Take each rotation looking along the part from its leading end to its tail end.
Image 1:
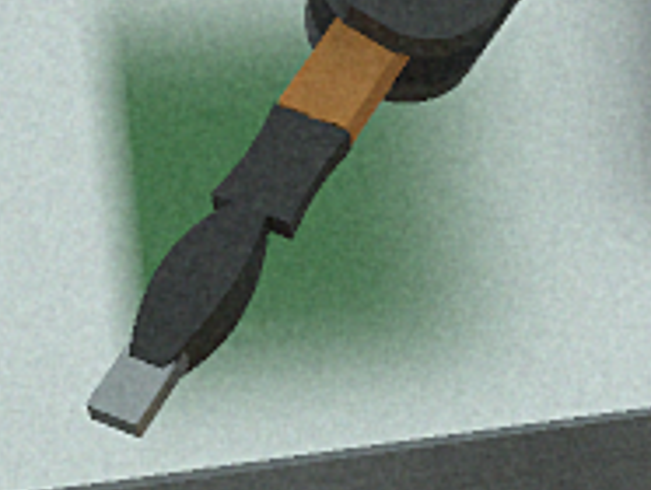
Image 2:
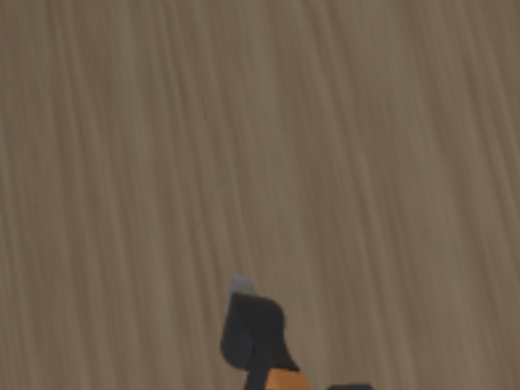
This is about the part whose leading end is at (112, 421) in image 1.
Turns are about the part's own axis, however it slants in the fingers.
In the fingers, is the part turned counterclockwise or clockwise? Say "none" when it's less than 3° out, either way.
counterclockwise
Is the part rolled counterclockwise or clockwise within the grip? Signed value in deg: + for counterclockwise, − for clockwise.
15.5
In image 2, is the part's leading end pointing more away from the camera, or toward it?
away
